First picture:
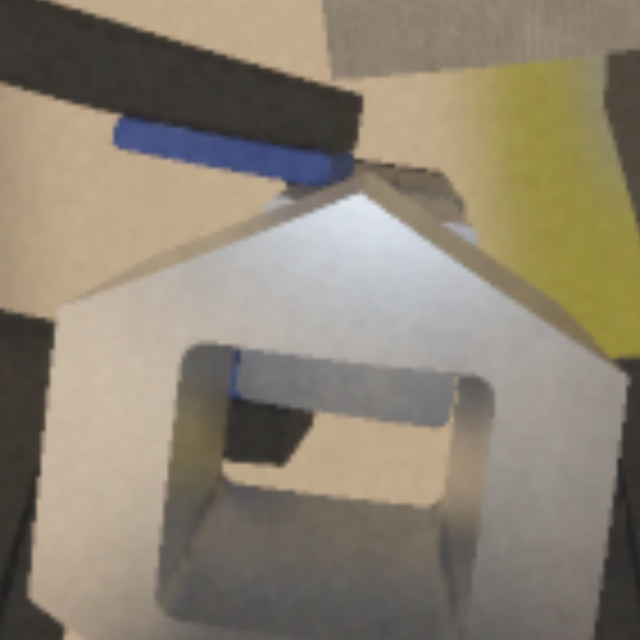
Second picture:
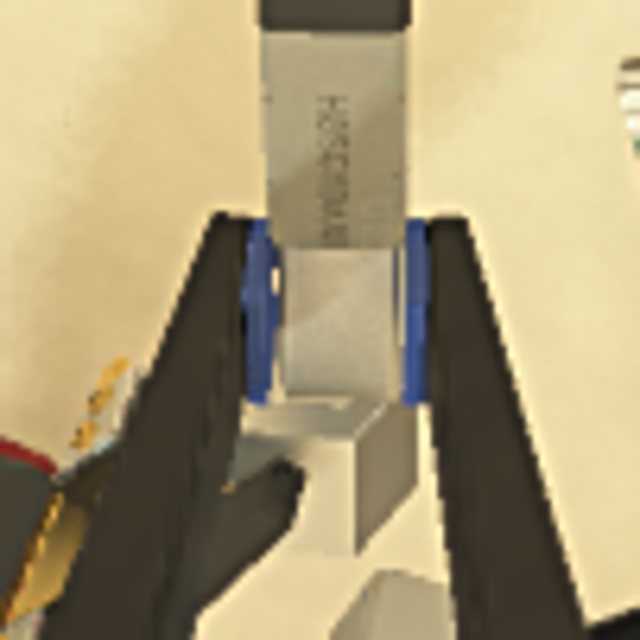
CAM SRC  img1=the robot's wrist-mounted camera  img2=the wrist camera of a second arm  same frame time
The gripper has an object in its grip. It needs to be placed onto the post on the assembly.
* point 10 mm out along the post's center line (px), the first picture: (351, 343)
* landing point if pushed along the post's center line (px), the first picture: (342, 394)
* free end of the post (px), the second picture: (342, 363)

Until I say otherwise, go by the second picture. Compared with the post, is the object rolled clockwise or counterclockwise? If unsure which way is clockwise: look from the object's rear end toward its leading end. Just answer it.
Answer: counterclockwise

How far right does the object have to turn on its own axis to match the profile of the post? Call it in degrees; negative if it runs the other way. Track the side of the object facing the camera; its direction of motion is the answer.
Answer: 2.0

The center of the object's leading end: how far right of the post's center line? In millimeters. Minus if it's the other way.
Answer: -5.0

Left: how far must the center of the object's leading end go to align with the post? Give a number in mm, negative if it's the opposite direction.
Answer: -5.0
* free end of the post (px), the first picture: (356, 314)

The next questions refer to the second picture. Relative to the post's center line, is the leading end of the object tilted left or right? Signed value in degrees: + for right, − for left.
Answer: 0.0
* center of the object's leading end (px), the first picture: (342, 394)
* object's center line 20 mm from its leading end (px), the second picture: (303, 468)
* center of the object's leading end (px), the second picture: (298, 363)

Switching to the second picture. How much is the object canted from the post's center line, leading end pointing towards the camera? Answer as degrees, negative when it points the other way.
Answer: 0.0
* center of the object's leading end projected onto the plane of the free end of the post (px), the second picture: (298, 362)
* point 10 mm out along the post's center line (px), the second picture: (343, 417)
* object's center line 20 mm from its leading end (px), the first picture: (326, 486)
